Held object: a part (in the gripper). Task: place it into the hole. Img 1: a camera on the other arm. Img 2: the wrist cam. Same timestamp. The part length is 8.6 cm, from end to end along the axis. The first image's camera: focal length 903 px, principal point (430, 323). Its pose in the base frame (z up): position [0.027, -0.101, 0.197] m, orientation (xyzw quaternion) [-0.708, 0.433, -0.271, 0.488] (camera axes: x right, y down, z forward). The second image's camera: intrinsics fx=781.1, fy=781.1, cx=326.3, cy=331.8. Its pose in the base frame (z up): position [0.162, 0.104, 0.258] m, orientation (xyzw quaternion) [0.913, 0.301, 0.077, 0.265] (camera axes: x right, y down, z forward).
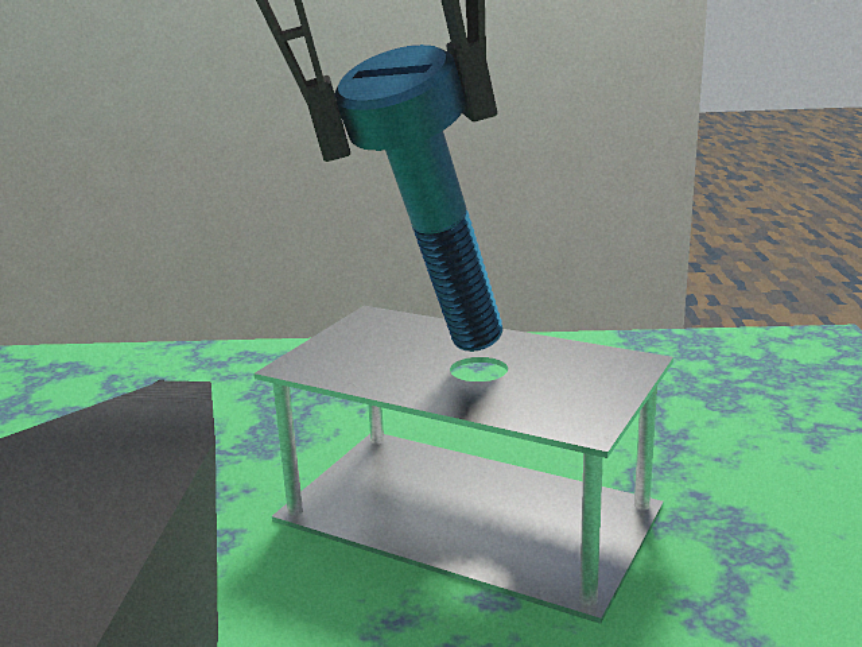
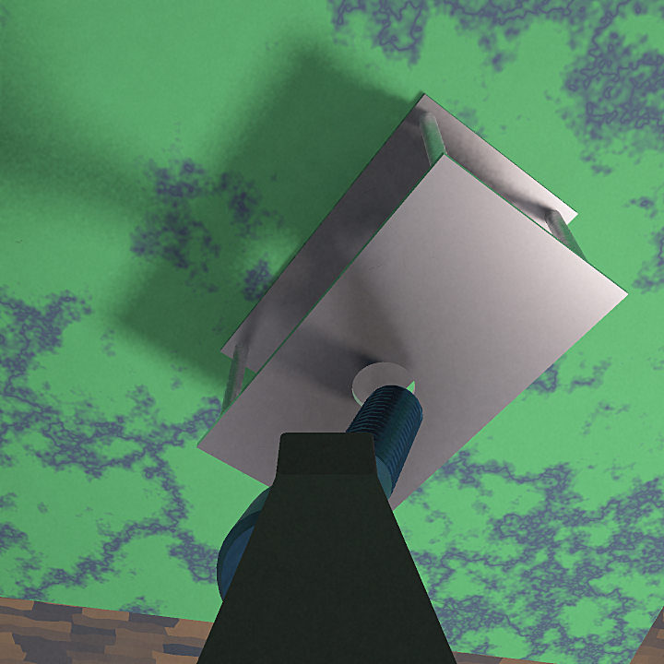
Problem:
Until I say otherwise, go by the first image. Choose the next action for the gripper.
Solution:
Tilt the part's back end 13.2 degrees right and 17.4 degrees away from the camera, pivoting on its tip. Shift the part 2.4 mm towards the camera. Then push it straight in.
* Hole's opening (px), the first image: (479, 368)
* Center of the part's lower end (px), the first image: (478, 334)
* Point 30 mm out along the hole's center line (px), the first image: (477, 274)
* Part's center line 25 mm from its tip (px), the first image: (456, 269)
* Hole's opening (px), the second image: (383, 388)
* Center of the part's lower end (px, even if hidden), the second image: (393, 411)
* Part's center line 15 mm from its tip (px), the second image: (382, 432)
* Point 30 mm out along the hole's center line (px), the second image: (388, 460)
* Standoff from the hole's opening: 10.1 mm
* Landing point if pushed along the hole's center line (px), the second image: (391, 389)
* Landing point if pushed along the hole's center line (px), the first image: (478, 365)
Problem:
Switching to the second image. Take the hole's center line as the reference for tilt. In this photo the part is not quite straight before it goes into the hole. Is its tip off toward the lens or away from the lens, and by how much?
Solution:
Away from the lens, 17.8°
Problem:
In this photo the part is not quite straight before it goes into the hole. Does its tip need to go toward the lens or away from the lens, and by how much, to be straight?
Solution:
Toward the lens, 17.8°
